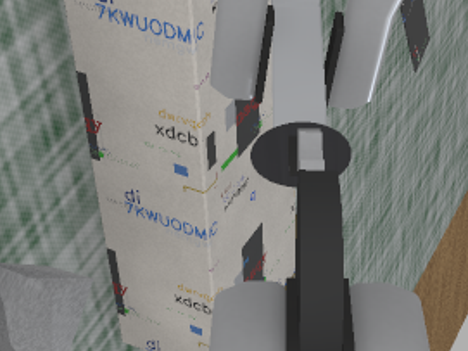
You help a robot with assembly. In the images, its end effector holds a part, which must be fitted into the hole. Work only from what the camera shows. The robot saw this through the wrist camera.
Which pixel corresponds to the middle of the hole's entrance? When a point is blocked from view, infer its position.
(301, 155)
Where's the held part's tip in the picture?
(308, 136)
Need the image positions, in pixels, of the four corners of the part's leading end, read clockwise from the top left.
(298, 128), (320, 128), (319, 145), (297, 145)
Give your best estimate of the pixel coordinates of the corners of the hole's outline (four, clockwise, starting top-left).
(287, 135), (313, 134), (314, 175), (289, 176)
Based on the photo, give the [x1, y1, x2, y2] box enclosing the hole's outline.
[287, 134, 314, 176]
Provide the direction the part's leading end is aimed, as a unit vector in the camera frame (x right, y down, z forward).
[0.00, -0.56, 0.83]
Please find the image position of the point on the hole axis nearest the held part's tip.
(301, 183)
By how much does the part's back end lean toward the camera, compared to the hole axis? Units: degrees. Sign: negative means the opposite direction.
+21
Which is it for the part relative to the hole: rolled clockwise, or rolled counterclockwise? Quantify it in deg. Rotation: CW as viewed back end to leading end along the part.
clockwise, 3°
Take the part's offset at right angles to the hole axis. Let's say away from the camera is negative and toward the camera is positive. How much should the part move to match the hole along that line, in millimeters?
-9.3 mm
